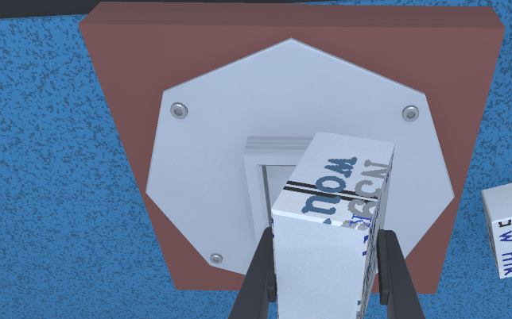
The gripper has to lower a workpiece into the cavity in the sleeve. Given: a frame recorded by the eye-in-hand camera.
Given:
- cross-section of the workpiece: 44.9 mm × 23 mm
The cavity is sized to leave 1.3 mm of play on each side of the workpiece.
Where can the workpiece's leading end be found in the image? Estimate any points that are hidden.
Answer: (351,198)
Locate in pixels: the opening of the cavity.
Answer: (298,216)
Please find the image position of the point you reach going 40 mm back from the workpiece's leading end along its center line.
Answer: (318,284)
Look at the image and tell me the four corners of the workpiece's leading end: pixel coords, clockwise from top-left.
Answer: (320,132), (392,143), (378,255), (318,243)
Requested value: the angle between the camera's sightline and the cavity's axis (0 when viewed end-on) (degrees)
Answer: 43°
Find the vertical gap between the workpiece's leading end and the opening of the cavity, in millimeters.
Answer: 25 mm
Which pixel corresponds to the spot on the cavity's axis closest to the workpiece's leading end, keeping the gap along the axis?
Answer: (294,262)
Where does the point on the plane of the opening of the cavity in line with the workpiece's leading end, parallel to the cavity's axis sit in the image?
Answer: (350,153)
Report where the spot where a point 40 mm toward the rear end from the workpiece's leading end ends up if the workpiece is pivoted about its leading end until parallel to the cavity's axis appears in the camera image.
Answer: (353,298)
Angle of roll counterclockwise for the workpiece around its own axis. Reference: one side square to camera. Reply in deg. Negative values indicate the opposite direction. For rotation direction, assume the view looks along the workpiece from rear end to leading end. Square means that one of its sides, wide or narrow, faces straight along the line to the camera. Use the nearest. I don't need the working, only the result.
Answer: +14
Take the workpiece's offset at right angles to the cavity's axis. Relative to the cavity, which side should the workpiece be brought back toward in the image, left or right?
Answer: Left
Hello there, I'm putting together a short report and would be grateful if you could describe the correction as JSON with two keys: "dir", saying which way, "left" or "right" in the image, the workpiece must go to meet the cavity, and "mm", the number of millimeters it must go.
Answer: {"dir": "left", "mm": 19}
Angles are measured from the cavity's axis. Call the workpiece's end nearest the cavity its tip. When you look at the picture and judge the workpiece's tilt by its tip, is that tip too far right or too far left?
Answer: The tip is too far right.
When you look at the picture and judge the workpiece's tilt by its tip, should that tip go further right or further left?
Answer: The tip should go further left.
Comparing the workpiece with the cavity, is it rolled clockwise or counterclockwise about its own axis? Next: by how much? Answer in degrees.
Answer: clockwise, 1°
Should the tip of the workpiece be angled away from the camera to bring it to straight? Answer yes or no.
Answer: no
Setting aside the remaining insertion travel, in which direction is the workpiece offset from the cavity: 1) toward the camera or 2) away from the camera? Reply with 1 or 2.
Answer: 1
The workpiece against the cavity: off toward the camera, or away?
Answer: toward the camera
